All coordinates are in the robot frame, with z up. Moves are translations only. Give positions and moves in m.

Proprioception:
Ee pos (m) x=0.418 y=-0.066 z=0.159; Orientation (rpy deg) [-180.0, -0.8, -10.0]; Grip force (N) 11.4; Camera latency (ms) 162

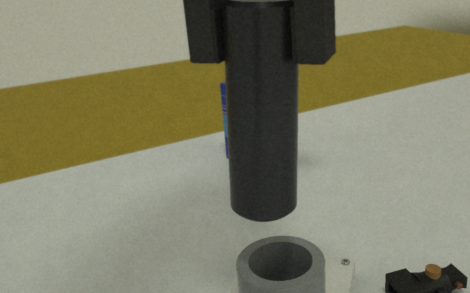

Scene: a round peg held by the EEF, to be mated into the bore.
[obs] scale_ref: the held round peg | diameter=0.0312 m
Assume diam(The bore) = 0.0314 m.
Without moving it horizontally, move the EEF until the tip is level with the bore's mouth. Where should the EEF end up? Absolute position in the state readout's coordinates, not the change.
x=0.418 y=-0.066 z=0.130
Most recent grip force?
11.4 N
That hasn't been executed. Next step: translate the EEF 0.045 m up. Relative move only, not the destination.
x=0.000 y=0.000 z=0.045
